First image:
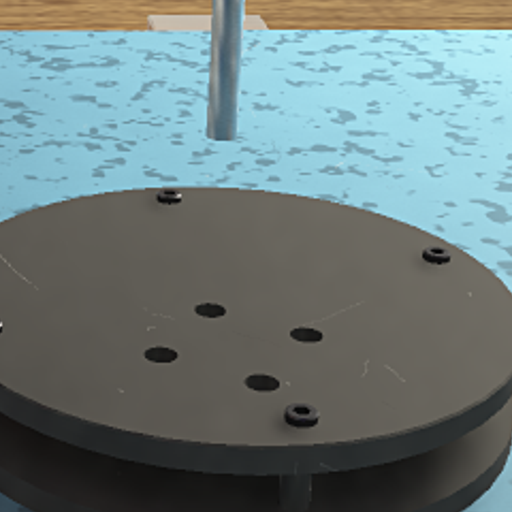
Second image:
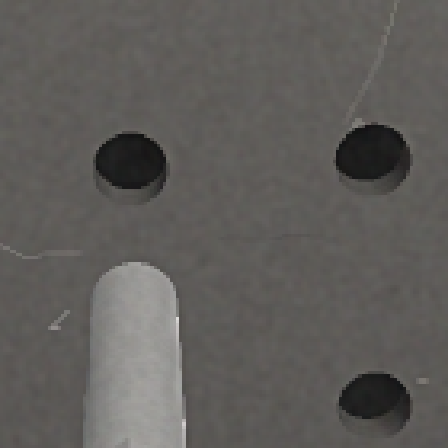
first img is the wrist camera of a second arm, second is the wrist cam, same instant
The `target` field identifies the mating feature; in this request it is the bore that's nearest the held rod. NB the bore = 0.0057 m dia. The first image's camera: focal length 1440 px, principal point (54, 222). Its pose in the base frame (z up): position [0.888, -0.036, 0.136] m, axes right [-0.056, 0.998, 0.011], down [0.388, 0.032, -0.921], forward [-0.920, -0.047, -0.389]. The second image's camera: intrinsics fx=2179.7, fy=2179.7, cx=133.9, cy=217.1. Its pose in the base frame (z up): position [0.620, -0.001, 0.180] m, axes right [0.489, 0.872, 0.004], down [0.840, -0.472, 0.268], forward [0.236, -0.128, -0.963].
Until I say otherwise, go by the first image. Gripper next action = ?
It's lined up and straight, so push it straight in.
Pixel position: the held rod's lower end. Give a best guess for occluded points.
(221, 135)
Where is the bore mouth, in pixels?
(210, 310)
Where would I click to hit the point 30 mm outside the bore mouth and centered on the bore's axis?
(219, 152)
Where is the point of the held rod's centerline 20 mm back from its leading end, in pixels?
(227, 20)
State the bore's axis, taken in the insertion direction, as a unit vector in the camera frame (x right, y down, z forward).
[-0.01, 0.92, 0.39]
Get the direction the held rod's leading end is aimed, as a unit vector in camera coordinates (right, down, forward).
[-0.01, 0.92, 0.39]
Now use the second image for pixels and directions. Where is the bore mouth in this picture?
(130, 169)
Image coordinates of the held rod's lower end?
(134, 303)
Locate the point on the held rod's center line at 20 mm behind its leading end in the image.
(134, 423)
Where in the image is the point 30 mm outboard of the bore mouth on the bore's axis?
(131, 289)
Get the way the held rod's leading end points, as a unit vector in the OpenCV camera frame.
[0.00, -0.27, 0.96]
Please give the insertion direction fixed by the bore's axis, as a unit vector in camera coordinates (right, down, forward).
[0.00, -0.27, 0.96]
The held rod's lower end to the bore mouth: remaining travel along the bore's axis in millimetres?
33 mm
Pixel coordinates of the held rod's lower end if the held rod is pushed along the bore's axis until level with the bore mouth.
(132, 169)
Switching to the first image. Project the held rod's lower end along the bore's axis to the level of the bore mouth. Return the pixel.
(211, 310)
